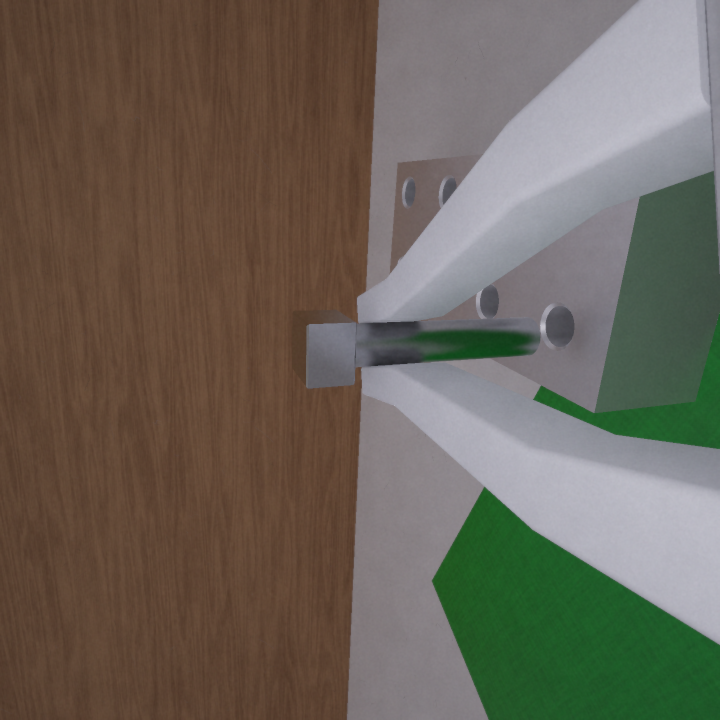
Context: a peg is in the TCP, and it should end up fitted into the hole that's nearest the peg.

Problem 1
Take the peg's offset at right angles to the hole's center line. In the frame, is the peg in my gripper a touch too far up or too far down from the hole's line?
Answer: down
